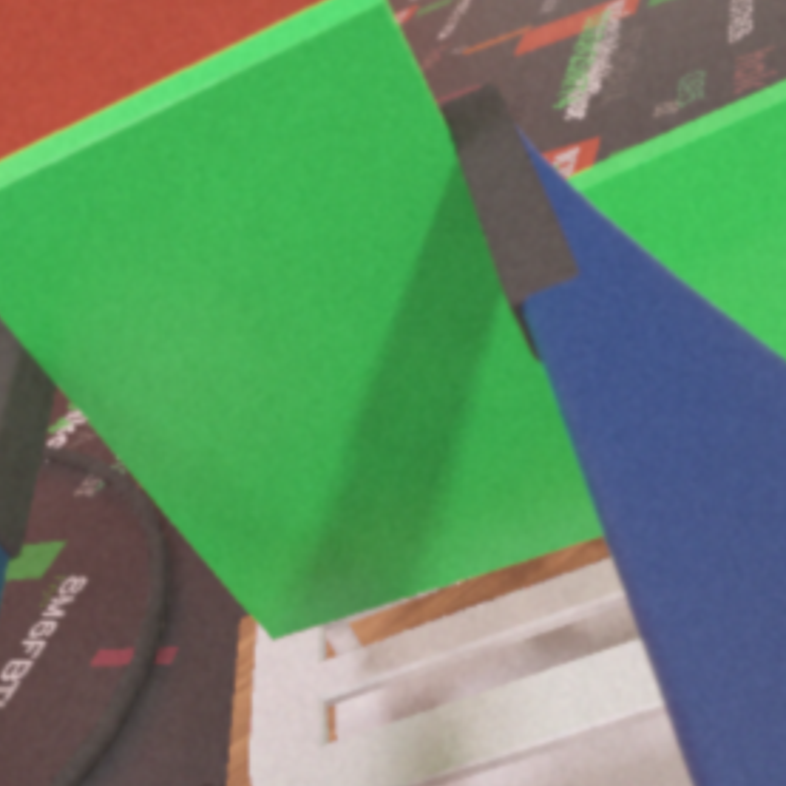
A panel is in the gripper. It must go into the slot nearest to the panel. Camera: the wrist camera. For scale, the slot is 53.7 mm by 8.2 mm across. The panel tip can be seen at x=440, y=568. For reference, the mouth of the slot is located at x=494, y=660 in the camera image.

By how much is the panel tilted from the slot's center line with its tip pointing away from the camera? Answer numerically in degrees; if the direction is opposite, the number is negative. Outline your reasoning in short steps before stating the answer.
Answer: If it were straight, the panel would be seen about 52° from end-on
It's seen about 40° from end-on
Its top leans 52 - 40 = 12° nearer to the camera, so its tip points further from the camera
Answer: 12

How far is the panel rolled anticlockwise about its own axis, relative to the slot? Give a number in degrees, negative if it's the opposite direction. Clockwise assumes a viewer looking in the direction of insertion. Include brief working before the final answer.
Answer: Across its tip, its midline runs from x=272, y=623 to x=624, y=508
Matched to the slot, that would run from x=273, y=631 to x=621, y=501
So it's rolled about 3° clockwise
Answer: -3

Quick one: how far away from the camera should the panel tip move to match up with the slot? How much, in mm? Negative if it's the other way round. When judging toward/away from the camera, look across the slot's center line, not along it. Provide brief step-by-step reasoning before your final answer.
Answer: Tip at x=440, y=568, slot at x=494, y=660
Gap along the axis ≈ 16.7 mm
Pushed straight in, it lands at x=488, y=654
Its miss has a component of 7.9 px further from the camera
Scale that way ≈ 5.29 px/mm
Offset = 7.9 / 5.29 = 1.5 mm
Answer: -1.5

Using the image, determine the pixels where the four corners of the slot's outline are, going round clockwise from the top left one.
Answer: x=322, y=697, x=670, y=576, x=690, y=617, x=322, y=742

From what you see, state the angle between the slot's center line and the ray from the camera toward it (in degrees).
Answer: 47

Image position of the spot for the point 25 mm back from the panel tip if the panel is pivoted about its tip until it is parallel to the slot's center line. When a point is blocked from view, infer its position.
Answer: x=362, y=427
